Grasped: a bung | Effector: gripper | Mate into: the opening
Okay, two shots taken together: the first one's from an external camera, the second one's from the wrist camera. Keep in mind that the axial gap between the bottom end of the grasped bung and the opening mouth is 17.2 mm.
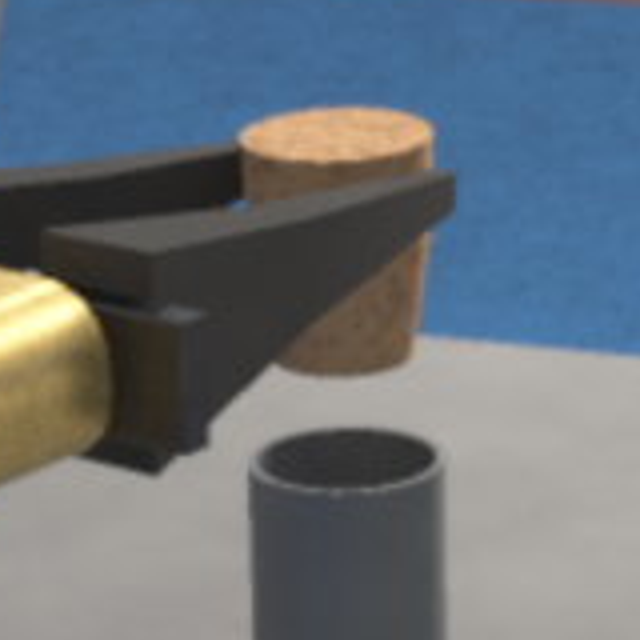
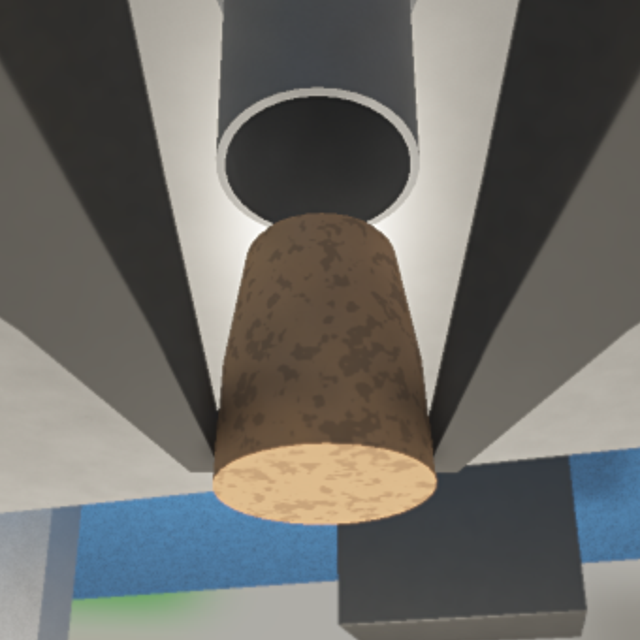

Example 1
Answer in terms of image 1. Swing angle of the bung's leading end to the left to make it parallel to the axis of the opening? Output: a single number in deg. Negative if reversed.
0
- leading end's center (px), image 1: (342, 355)
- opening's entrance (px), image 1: (346, 458)
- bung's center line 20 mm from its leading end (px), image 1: (338, 233)
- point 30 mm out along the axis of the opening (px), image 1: (342, 278)
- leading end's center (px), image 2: (321, 264)
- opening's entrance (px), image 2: (317, 171)
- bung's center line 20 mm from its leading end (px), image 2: (322, 383)
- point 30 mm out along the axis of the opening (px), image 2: (318, 338)
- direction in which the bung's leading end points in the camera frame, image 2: [-0.01, -0.94, 0.34]
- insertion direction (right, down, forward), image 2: [-0.01, -0.94, 0.34]
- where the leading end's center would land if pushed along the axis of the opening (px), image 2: (320, 171)
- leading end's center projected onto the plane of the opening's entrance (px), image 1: (344, 458)
